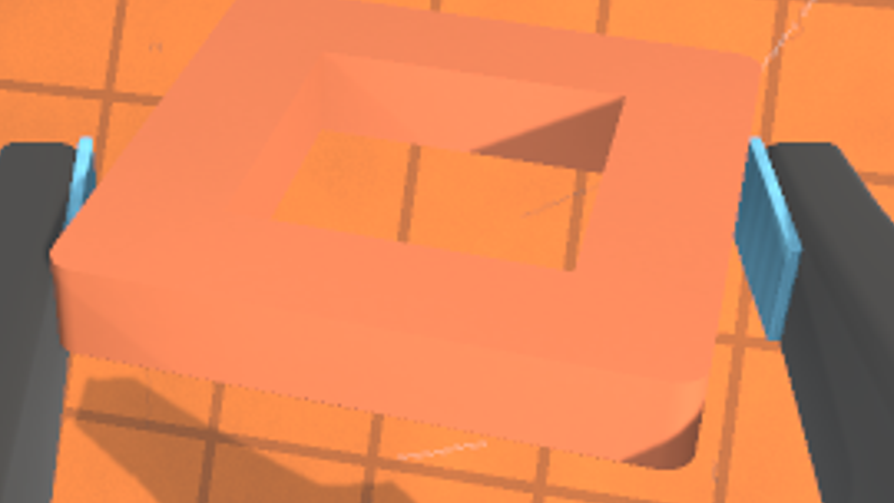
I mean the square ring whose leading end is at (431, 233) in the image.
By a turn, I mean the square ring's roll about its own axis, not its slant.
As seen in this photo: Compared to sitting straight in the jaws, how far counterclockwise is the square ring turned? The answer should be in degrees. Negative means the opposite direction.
-17
